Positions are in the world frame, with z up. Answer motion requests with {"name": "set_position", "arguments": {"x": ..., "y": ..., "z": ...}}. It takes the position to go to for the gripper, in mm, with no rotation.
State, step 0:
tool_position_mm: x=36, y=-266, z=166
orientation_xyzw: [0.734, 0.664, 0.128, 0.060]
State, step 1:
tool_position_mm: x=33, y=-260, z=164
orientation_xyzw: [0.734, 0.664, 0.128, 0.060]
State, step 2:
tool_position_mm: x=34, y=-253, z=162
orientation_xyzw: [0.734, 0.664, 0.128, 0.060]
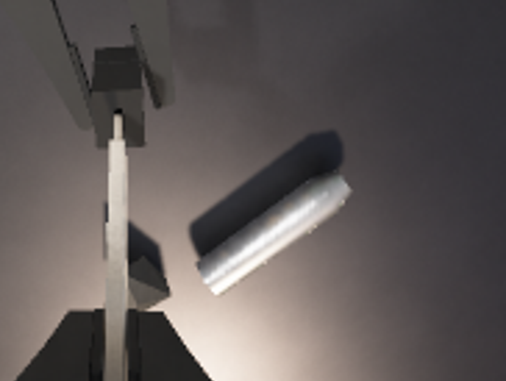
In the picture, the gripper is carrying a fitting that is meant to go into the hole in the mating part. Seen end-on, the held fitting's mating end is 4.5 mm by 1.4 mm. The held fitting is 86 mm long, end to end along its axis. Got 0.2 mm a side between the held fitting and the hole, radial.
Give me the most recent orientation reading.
[0.734, 0.664, 0.128, 0.060]
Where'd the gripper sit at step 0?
x=36, y=-266, z=166
